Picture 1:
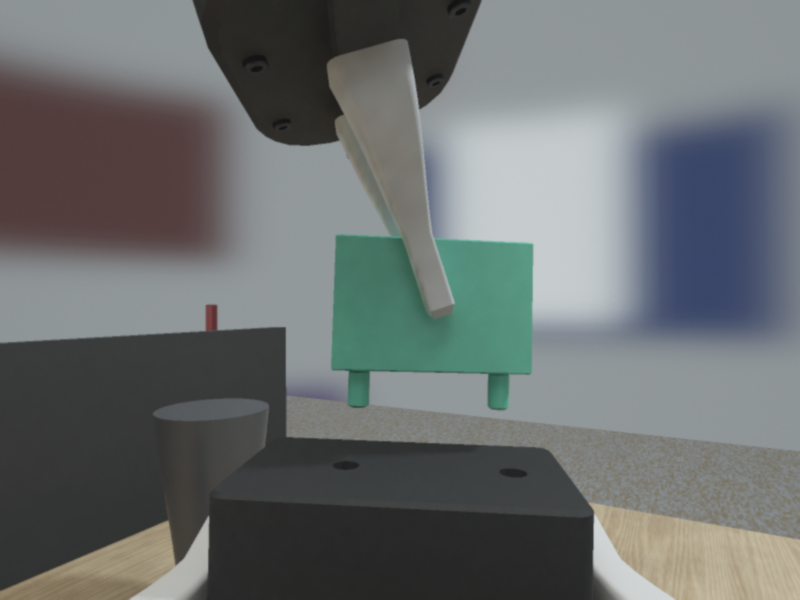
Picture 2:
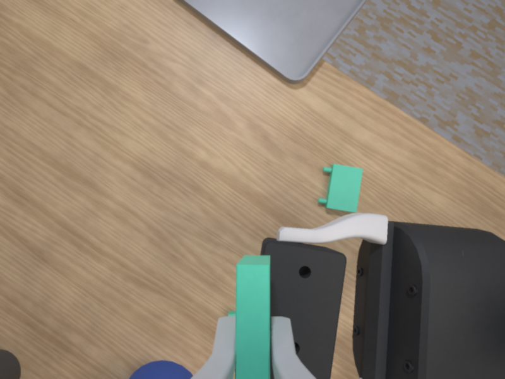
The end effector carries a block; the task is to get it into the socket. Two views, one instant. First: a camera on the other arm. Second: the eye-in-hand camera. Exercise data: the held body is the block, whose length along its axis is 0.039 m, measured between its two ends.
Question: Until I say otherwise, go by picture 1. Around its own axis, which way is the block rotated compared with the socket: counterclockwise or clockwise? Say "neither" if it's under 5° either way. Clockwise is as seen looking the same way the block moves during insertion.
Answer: Counterclockwise
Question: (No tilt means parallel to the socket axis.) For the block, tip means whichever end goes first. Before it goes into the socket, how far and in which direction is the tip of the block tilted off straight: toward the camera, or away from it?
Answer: 3° toward the camera
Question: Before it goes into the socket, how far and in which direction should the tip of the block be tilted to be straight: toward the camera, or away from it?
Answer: 3° away from the camera
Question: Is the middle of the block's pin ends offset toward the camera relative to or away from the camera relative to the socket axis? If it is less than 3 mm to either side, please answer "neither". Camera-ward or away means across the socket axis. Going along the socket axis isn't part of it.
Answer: Away
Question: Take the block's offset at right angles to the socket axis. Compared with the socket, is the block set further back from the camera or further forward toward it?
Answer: Further back
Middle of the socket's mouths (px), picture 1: [428, 469]
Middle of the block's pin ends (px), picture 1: [428, 408]
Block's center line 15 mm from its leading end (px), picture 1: [430, 343]
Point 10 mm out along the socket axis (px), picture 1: [429, 418]
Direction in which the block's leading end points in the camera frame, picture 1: [-0.03, 1.00, -0.06]
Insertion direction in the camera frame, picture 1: [-0.02, 1.00, 0.00]
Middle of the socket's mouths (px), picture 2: [299, 309]
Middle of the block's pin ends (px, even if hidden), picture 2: [258, 309]
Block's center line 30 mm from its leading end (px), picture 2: [254, 333]
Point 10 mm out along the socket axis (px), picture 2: [302, 316]
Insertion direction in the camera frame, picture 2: [0.00, 0.09, 1.00]
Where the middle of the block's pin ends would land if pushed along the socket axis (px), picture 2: [257, 304]
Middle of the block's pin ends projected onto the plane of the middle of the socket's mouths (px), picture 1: [428, 443]
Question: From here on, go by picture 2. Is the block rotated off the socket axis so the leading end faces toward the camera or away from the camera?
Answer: Away
